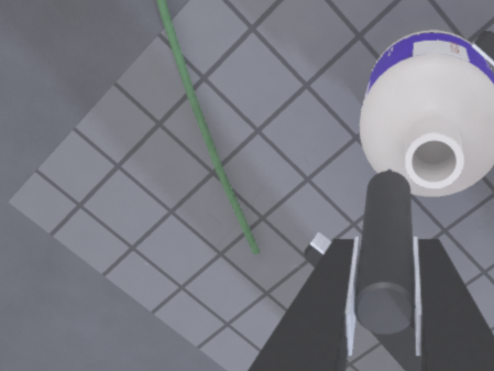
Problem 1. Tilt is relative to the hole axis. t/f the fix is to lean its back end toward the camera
false
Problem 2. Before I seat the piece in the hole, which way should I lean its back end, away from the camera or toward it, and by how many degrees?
Away from the camera, by 3 degrees.
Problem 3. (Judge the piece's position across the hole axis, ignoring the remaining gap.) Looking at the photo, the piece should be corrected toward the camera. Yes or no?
Yes
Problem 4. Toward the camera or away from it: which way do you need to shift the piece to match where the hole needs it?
Toward
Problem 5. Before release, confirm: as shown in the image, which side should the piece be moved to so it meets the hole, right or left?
Right
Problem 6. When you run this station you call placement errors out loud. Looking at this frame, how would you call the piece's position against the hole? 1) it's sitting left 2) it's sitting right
1
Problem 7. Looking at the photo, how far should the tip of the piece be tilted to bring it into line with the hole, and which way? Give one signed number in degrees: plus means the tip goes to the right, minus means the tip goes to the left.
2°
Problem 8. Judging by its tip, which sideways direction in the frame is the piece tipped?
Left
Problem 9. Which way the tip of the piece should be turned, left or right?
It should be turned to the right.
